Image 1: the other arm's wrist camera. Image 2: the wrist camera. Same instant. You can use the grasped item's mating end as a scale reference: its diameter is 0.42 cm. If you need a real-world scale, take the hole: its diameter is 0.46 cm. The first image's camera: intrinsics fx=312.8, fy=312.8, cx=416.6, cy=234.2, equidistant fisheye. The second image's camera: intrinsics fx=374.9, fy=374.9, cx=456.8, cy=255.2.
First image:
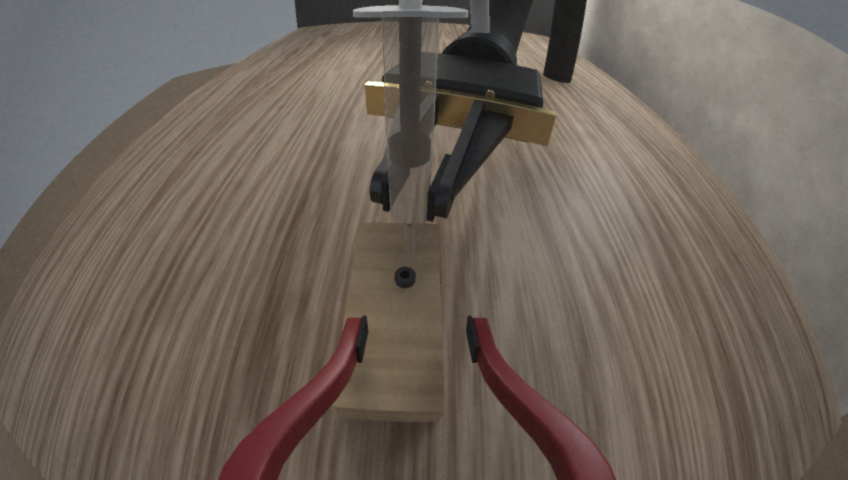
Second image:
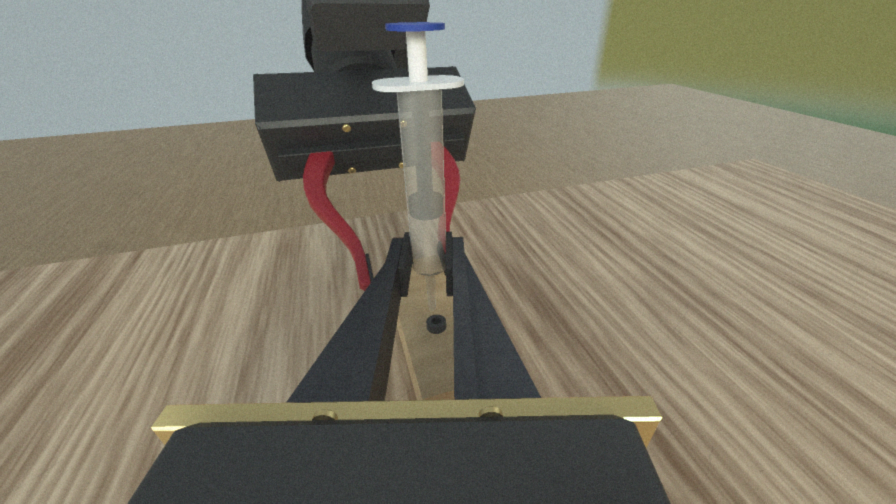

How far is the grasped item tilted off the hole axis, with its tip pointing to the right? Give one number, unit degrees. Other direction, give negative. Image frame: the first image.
1
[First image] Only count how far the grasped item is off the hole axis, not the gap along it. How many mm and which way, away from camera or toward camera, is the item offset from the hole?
2.5 mm away from the camera.
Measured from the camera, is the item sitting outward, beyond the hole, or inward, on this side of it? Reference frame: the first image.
Outward
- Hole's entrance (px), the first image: (405,274)
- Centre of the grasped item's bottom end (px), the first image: (409,254)
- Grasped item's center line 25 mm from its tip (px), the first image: (409,210)
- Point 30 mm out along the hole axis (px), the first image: (404,226)
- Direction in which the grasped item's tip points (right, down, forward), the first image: [-0.01, 0.68, 0.73]
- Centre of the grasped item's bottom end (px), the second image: (432,308)
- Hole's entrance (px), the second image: (436,320)
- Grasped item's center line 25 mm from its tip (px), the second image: (429,262)
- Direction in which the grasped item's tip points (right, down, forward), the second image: [0.01, 0.83, 0.56]
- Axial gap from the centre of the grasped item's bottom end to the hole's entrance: 10.6 mm
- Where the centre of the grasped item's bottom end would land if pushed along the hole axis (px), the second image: (433,325)
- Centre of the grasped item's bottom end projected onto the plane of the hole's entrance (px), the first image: (409,269)
